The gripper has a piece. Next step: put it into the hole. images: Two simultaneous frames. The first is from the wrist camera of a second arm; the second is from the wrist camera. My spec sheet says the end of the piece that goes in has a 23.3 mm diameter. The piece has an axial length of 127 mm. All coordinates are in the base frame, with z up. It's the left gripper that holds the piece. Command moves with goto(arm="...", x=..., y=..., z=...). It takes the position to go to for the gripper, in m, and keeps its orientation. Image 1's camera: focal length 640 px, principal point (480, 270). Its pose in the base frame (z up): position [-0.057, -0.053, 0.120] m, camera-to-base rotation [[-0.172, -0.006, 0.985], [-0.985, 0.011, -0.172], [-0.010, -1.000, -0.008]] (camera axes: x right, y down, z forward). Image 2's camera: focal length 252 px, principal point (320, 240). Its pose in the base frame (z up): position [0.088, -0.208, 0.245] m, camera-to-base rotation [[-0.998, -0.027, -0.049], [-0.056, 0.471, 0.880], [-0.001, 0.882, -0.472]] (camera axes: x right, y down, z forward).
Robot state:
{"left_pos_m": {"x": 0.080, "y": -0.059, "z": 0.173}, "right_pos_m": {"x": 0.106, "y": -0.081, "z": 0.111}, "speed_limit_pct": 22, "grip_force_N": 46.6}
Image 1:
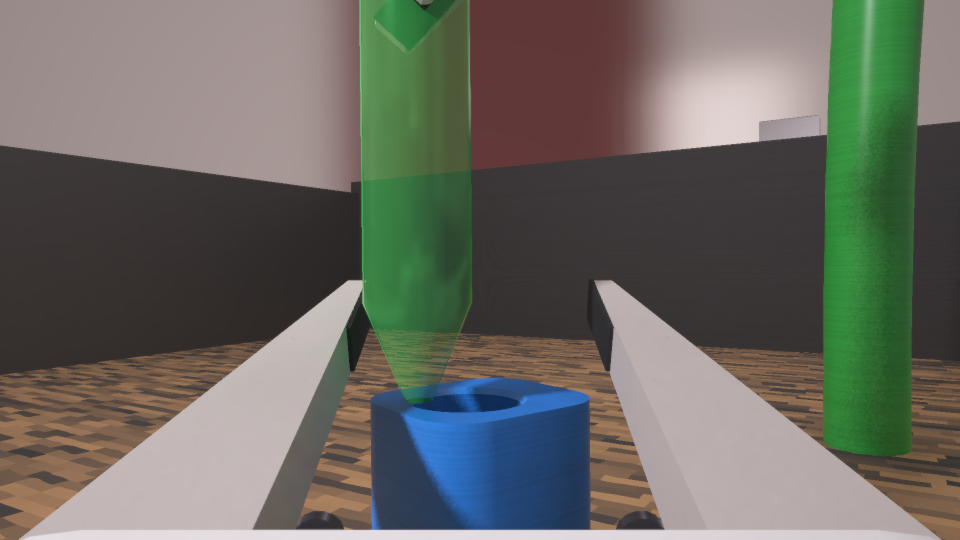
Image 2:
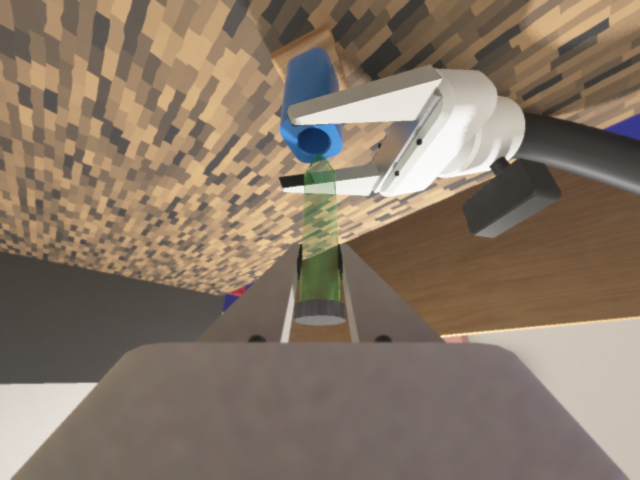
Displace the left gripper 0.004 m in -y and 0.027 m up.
goto(arm="left", x=0.080, y=-0.063, z=0.200)
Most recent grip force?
46.6 N
